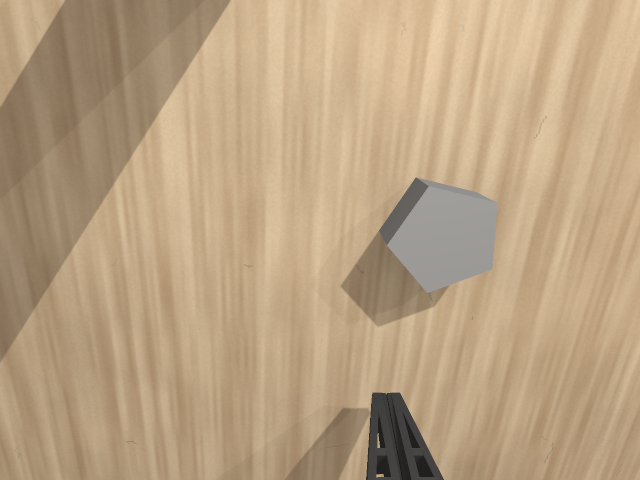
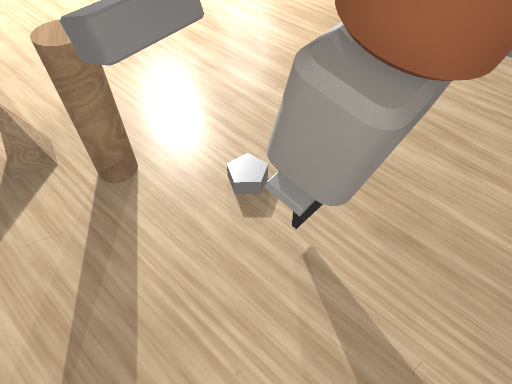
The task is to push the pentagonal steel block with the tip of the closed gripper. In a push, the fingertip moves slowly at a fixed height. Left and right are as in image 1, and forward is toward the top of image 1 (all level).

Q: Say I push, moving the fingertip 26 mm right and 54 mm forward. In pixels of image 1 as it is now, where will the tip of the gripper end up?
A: [478, 255]

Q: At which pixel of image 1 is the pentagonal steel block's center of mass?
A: [438, 233]

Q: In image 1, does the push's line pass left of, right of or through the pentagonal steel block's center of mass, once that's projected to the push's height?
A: Right of it

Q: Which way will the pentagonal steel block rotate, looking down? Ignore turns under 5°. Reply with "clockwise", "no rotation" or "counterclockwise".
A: counterclockwise
